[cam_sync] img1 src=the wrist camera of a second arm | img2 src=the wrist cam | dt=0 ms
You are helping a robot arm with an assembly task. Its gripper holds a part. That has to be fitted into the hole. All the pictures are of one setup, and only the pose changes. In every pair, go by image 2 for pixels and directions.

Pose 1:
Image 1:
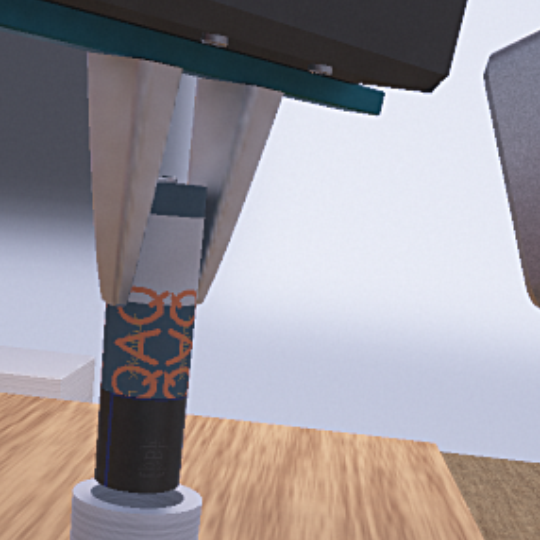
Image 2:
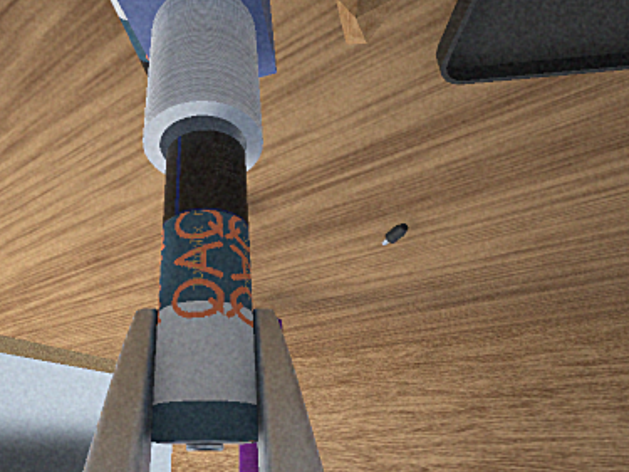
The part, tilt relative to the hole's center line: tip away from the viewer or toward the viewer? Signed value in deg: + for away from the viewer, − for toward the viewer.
0
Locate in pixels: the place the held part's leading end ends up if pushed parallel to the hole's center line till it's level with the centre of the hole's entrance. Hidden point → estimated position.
(206, 147)

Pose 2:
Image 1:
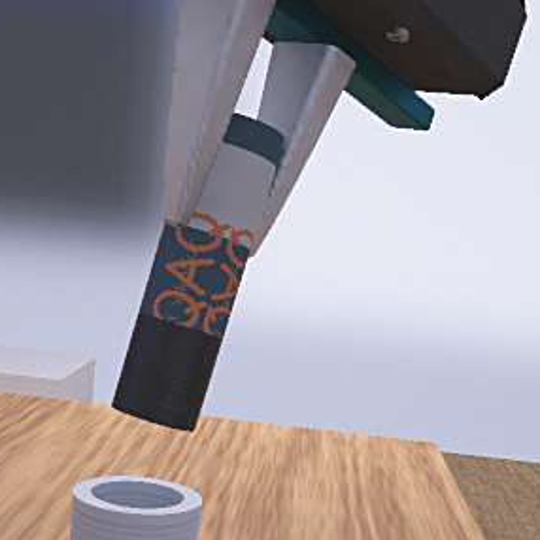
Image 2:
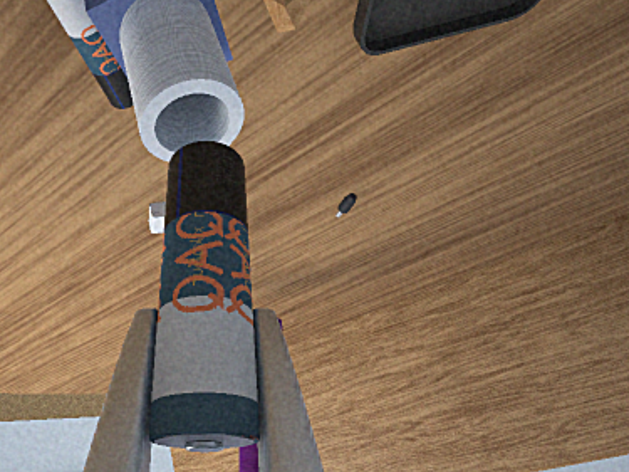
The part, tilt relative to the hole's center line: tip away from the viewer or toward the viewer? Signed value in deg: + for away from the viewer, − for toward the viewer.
6
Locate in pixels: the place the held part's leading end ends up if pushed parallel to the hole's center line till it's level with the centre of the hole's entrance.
(191, 119)

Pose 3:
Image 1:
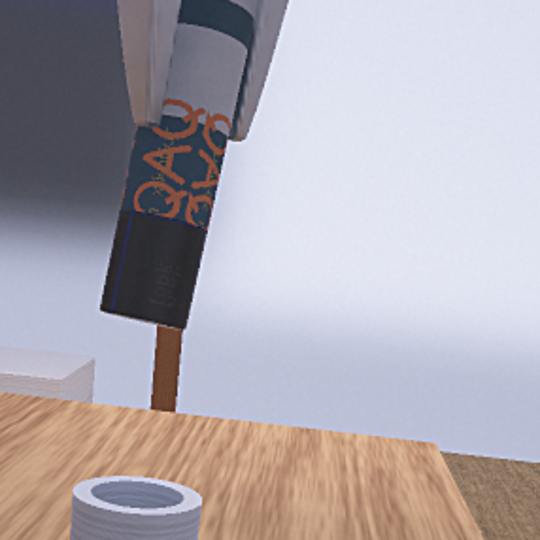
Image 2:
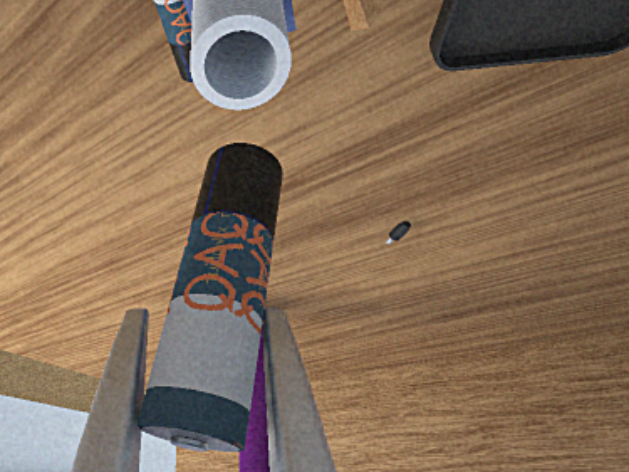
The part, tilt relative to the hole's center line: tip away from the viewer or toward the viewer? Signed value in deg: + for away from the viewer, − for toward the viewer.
1
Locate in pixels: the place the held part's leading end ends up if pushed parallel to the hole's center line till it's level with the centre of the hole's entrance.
(239, 76)

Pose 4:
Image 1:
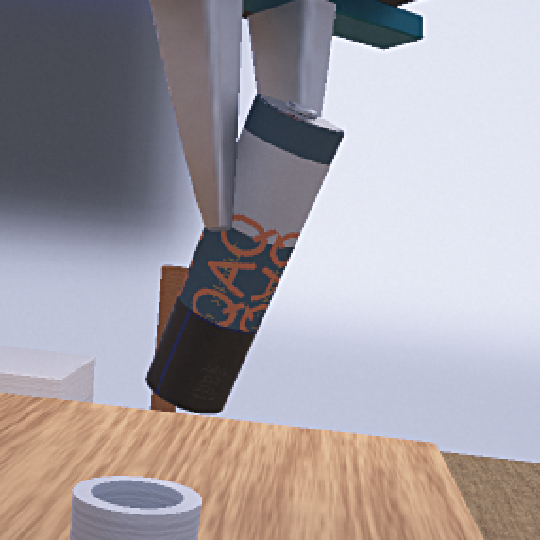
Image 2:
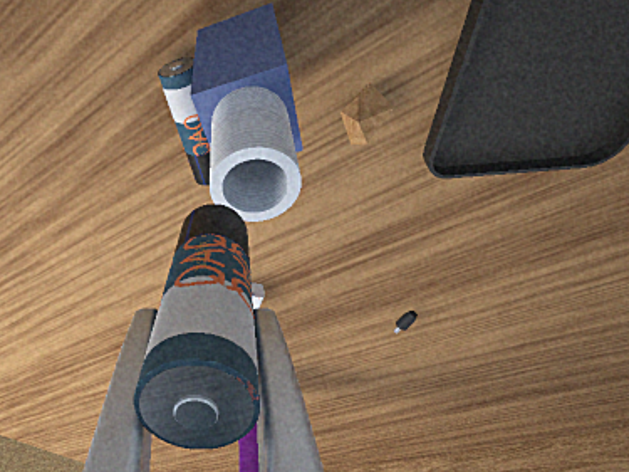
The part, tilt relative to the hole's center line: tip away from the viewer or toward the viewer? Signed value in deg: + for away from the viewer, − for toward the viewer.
20
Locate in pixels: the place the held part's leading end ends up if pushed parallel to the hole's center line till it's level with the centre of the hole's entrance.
(215, 187)
